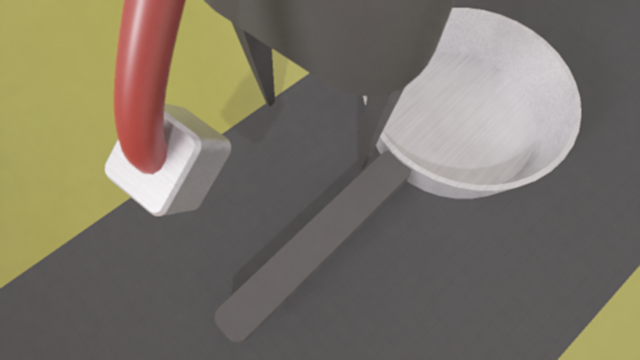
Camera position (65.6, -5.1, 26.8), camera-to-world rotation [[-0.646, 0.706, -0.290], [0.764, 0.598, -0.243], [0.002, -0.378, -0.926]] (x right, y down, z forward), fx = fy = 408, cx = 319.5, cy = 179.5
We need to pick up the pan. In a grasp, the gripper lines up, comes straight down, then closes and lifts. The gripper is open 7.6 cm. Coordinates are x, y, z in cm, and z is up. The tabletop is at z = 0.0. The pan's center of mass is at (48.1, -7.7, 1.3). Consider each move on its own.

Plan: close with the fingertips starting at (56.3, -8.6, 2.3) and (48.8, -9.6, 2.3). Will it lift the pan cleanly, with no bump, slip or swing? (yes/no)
no

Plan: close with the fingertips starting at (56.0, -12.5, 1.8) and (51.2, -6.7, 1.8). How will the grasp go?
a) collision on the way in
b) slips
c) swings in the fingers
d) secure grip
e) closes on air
c
